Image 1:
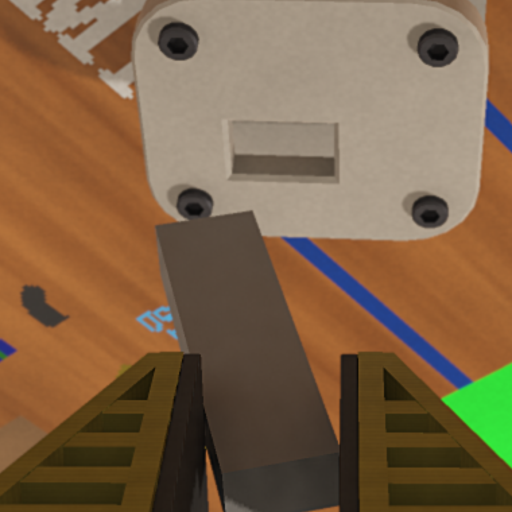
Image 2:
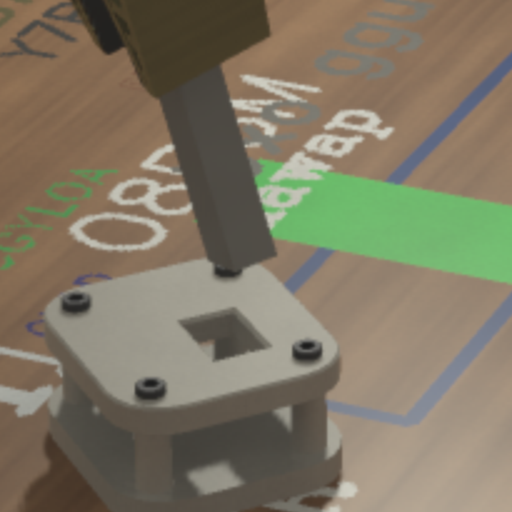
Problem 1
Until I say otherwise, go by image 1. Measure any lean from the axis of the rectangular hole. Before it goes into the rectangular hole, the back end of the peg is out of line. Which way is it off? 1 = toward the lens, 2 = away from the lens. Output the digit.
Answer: 1
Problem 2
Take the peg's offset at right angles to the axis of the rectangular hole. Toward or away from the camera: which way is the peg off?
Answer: Away from the camera
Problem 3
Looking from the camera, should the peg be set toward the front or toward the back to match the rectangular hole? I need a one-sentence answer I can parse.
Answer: It should be set toward the front.
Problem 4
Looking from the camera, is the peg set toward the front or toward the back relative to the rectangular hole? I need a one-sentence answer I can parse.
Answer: It is set toward the back.
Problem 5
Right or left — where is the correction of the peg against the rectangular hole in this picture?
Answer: Right
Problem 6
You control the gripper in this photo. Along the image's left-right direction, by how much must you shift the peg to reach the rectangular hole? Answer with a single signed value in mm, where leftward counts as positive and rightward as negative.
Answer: -6.7 mm
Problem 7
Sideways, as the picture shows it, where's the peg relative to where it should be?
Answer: Too far left
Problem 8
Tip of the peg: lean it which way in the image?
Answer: Right
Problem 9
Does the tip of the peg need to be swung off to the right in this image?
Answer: Yes.
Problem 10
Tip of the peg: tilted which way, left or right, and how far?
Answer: 15.5° to the left
